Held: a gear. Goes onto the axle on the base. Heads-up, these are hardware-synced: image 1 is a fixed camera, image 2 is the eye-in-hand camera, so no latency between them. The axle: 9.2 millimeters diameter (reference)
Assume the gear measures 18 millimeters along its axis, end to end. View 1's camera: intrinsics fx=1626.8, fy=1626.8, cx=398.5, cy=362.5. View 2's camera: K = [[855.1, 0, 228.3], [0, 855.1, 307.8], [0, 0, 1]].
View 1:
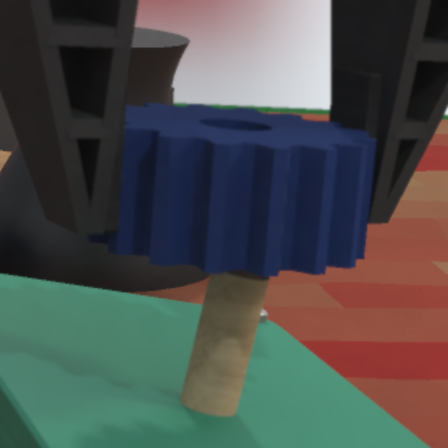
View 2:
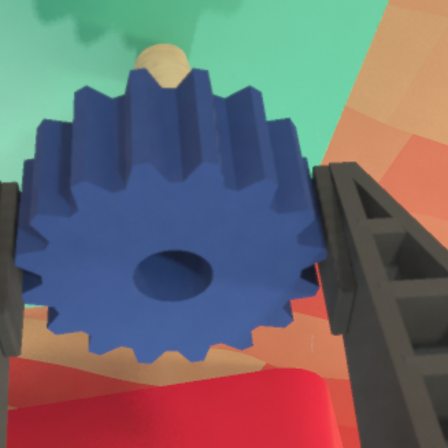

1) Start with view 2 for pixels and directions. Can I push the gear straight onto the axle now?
No. Tilt the gear's rear end 8 degrees right and 5 degrees to the far side, pivoting on its leading end. Move the gear 4 mm right. Then slide it straight on.
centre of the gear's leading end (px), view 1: [226, 243]
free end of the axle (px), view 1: [241, 271]
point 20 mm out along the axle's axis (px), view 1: [272, 147]
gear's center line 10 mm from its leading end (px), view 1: [231, 179]
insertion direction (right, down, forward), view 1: [-0.26, 0.94, 0.22]
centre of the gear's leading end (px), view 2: [167, 184]
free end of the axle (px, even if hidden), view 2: [188, 160]
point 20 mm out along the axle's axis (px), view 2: [217, 260]
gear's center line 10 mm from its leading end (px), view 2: [170, 232]
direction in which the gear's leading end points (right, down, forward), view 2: [-0.09, -0.79, 0.61]
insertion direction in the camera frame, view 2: [-0.23, -0.81, 0.55]
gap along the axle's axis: 4 mm
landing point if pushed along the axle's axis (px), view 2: [162, 164]
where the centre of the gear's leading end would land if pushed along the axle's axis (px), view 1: [219, 269]
